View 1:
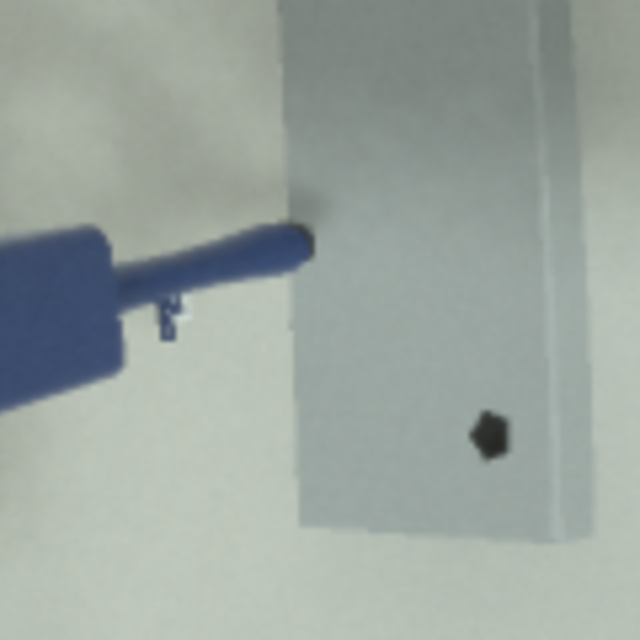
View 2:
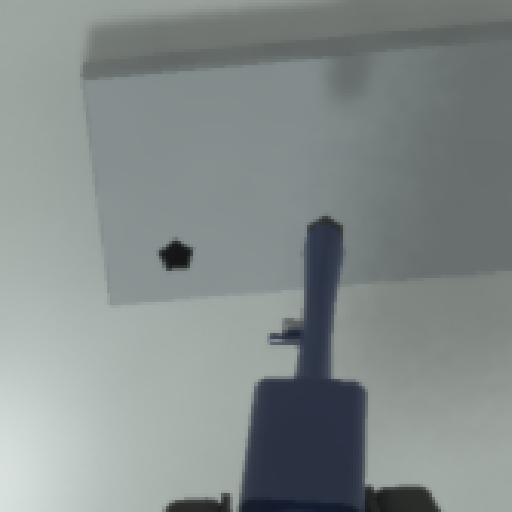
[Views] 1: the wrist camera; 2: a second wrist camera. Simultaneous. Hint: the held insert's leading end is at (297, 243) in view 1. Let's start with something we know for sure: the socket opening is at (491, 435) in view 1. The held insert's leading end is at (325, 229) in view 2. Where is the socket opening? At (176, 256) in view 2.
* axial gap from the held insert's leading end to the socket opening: 1.9 cm
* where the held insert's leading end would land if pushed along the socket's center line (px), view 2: (309, 180)
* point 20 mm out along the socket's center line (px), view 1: (376, 449)
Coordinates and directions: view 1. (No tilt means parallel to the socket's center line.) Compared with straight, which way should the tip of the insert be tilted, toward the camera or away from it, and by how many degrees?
Toward the camera, 10°
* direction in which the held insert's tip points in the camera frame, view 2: [0.16, -0.66, 0.73]
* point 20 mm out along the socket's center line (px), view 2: (179, 315)
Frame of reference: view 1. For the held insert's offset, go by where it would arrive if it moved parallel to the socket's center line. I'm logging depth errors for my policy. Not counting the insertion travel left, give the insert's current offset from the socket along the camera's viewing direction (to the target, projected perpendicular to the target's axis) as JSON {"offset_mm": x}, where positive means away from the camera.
{"offset_mm": 11}
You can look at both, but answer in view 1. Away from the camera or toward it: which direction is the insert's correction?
Toward the camera.
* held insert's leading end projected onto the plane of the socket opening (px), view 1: (407, 248)
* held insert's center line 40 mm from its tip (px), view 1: (44, 306)
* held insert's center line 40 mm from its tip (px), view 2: (309, 431)
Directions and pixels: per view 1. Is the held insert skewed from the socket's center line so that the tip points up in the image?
yes
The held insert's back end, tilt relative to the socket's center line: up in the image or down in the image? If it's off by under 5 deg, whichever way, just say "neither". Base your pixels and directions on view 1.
down
